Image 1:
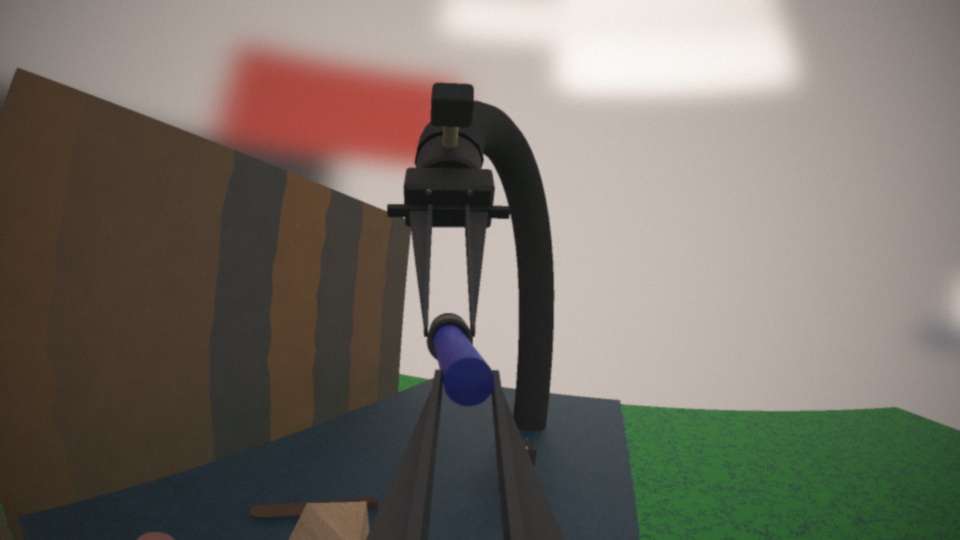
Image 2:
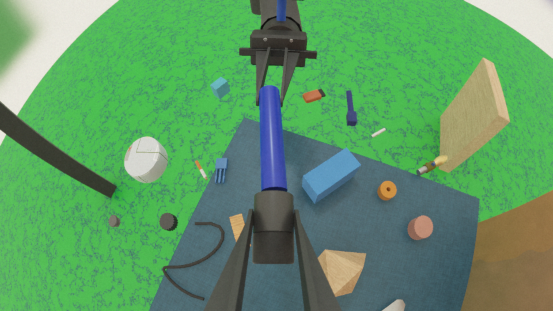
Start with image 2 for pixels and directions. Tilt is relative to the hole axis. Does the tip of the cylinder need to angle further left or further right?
Further left
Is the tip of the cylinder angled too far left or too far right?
Too far right
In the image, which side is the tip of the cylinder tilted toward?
Right
